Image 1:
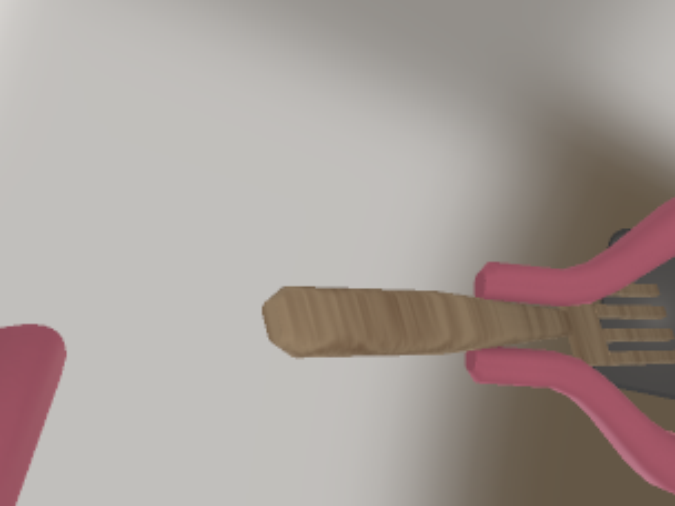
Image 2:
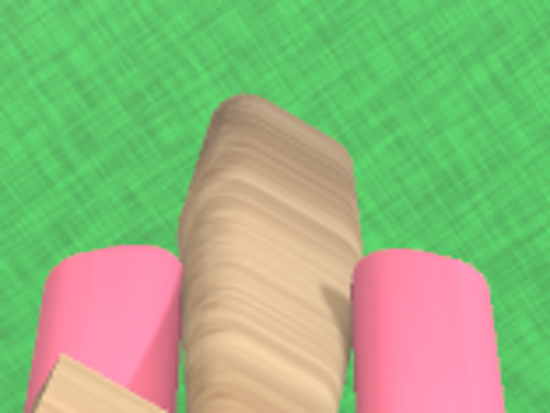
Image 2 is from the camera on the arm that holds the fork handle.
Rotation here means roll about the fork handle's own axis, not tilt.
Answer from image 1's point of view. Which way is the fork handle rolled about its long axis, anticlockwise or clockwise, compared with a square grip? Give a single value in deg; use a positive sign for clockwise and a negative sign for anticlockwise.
-30

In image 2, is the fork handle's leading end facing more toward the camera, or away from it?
Away

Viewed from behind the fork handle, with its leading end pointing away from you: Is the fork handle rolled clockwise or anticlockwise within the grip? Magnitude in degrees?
Clockwise, 30 degrees

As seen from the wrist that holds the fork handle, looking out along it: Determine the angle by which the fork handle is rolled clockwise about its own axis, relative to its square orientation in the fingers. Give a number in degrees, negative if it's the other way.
30
